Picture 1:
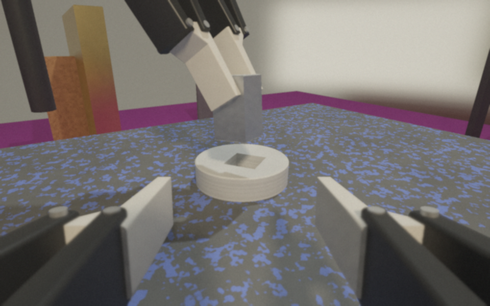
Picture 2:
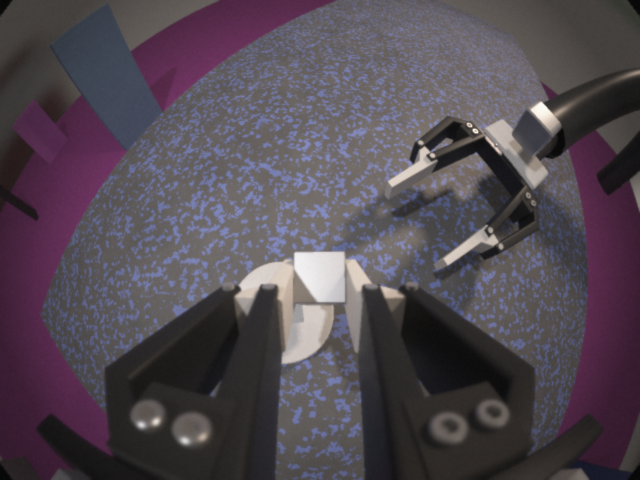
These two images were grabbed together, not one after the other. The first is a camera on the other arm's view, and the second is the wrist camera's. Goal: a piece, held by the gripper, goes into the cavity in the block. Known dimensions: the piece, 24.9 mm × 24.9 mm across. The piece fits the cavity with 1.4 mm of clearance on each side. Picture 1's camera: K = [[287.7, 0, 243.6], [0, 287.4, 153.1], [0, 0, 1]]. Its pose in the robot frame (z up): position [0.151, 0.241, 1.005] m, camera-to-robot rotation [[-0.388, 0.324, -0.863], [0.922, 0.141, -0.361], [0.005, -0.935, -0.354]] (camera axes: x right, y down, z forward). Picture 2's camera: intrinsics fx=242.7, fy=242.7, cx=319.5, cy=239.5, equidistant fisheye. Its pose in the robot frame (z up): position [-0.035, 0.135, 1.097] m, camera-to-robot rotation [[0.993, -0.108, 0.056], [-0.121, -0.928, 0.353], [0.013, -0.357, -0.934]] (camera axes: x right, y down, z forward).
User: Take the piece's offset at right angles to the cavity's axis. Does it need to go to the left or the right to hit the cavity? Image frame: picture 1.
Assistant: right
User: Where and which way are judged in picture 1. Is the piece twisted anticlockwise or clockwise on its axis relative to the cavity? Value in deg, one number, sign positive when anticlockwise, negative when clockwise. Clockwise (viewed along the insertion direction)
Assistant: -7
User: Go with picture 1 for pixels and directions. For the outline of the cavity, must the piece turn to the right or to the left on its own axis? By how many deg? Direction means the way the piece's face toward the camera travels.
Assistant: Right, 7°
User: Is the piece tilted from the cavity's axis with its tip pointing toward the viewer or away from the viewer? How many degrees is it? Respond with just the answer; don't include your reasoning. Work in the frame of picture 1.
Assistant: Toward, 4°
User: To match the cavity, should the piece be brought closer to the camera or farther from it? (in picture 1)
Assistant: Farther
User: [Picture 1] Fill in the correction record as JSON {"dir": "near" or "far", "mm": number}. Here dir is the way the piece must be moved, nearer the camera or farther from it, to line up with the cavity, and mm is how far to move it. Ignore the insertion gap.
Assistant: {"dir": "far", "mm": 29.3}
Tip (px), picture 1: [239, 137]
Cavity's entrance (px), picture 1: [245, 160]
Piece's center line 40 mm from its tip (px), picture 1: [236, 80]
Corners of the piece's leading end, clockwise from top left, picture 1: [215, 140], [233, 133], [261, 135], [245, 143]
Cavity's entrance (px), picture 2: [284, 305]
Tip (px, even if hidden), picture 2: [321, 286]
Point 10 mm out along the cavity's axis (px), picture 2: [282, 304]
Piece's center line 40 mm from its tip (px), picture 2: [319, 277]
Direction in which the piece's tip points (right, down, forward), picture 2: [0.03, 0.29, 0.96]
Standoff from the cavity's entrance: 29.3 mm
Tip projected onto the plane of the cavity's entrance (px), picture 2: [320, 292]
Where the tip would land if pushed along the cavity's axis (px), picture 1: [239, 175]
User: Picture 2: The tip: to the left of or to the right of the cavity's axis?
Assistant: Right
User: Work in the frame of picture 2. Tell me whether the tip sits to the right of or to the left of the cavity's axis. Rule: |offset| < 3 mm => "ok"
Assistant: Right
